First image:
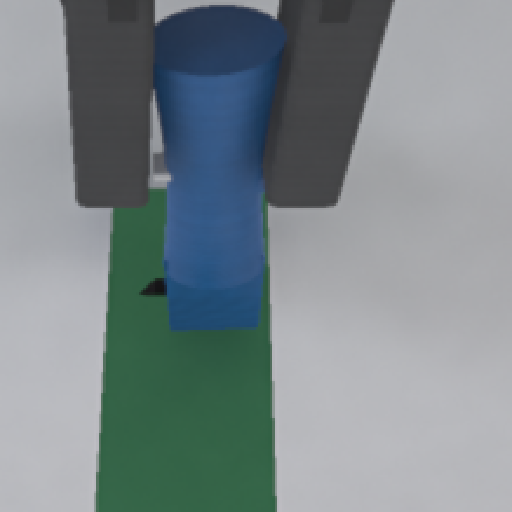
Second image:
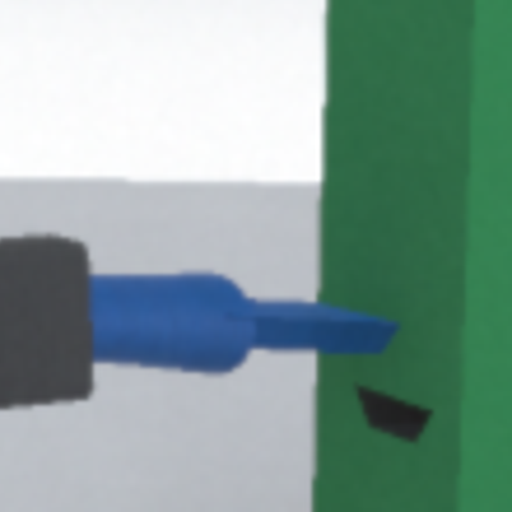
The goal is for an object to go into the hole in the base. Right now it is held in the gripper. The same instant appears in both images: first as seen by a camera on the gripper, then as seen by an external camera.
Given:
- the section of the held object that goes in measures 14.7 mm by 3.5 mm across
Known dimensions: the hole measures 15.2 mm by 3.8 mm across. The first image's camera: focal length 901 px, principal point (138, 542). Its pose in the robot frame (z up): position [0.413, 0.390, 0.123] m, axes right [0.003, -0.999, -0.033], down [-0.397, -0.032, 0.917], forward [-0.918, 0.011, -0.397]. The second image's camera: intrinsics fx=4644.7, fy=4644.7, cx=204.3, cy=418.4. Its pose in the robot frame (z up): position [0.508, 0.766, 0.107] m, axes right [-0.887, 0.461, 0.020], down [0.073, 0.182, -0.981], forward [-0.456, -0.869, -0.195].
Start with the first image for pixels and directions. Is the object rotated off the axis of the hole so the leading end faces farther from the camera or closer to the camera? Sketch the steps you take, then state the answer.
If it were straight, the object would be seen about 37° from end-on
It's seen about 31° from end-on
Its back end leans 37 - 31 = 6° closer to the camera, so its leading end points farther from the camera
Answer: Farther
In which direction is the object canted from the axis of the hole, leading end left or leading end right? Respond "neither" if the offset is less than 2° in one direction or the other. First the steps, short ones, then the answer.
Leading end at (213, 320)
50 mm back along its center line: (214, 92)
If it were straight, that would be at (243, 54)
The difference has a component of 26.1 px left
At about 8.66 px/mm, that's 26.1 / 8.66 = 3.0 mm
Its back end leans asin(3.0 / 50) = 3° that way, so its leading end points right
Answer: Right
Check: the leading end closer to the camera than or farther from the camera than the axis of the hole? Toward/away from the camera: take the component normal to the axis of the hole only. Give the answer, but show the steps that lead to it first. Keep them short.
The first image: leading end at (213, 320), hole at (181, 287)
The second image: leading end at (358, 330), hole at (392, 416)
Let g be the gap along the axis, d the offset away from the first image's camera, and s the offset to the right in the first image
s ≈ 5.9 mm
In the first image it looks -5.2 mm out along the axis: 0.63 g + 0.77 d - 0.02 s = -5.2
In the second image it looks -8.6 mm across the axis (down is positive): 0.96 d - 0.28 s = -8.6
Solving: g = 0.8 mm, d = -7.2 mm
Answer: Closer
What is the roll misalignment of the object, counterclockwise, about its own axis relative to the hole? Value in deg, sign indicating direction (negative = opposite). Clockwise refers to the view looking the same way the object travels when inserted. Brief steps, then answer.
Across its leading end, its midline runs from (174, 321) to (253, 319)
Matched to the hole, that would run from (174, 321) to (253, 320)
So it's rolled about 1° counterclockwise
Answer: 1
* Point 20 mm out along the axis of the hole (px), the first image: (186, 200)
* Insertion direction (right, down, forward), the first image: [0.01, 0.40, 0.92]
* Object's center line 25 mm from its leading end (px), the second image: (140, 320)
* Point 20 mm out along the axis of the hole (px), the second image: (209, 431)
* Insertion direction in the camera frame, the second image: [0.88, -0.07, 0.46]
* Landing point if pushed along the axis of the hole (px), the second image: (366, 329)
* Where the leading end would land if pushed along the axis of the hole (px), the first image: (213, 323)
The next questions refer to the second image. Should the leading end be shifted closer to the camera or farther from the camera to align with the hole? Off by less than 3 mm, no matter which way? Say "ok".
Closer
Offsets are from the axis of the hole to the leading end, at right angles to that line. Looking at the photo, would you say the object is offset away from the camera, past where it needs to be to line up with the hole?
Yes
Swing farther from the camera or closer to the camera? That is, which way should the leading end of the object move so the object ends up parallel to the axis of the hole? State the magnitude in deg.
Closer, 5°
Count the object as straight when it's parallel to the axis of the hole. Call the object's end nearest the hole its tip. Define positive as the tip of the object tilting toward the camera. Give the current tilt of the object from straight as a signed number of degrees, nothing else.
-5
